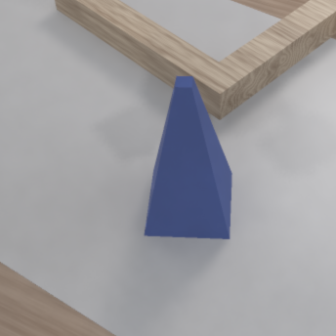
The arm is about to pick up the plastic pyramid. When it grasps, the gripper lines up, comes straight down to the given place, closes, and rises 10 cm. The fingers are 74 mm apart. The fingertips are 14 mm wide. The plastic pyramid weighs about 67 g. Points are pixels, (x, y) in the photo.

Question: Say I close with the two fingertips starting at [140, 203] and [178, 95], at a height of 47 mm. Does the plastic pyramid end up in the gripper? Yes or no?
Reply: Yes
